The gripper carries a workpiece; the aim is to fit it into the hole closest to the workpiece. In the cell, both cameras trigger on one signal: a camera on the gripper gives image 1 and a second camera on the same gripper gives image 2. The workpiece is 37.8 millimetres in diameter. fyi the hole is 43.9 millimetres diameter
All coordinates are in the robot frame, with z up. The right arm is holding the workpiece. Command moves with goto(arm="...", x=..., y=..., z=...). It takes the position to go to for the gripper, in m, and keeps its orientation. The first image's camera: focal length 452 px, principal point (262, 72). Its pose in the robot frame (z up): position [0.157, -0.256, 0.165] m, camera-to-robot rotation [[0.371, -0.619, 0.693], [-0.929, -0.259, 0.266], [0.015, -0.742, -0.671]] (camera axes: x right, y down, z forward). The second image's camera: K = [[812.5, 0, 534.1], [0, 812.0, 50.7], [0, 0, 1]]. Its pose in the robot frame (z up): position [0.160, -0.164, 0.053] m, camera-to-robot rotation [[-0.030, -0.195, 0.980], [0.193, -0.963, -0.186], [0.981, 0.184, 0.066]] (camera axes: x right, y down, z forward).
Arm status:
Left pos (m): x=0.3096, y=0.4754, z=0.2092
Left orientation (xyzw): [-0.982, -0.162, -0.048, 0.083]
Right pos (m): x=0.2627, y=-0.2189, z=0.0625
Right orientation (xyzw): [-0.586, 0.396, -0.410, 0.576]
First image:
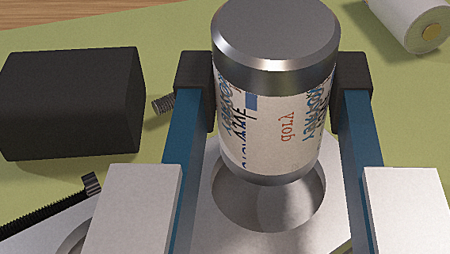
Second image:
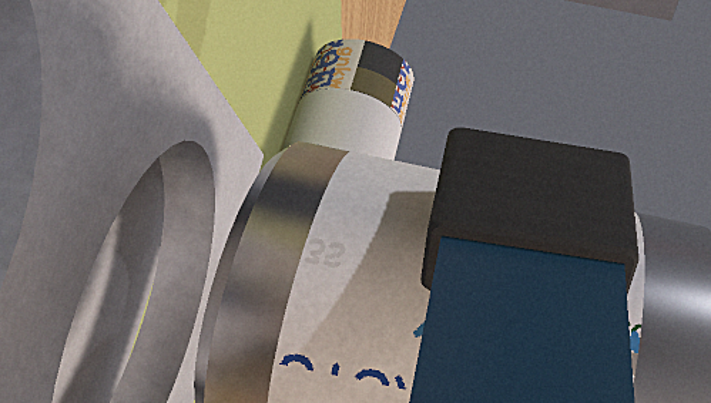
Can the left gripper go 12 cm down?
goto(arm="left", x=0.3096, y=0.4754, z=0.0892)
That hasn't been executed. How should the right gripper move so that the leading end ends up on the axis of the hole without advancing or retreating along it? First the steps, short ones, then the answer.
Now at x=0.2627, y=-0.2189, z=0.0625
Move by x=-0.0081, y=-0.0029, z=0.0000
x: 0.2627 - 0.0081 = 0.2546
y: -0.2189 - 0.0029 = -0.2218
z: 0.0625 + 0.0000 = 0.0625
So: goto(arm="right", x=0.2546, y=-0.2218, z=0.0625)
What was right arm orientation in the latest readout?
[-0.586, 0.396, -0.410, 0.576]
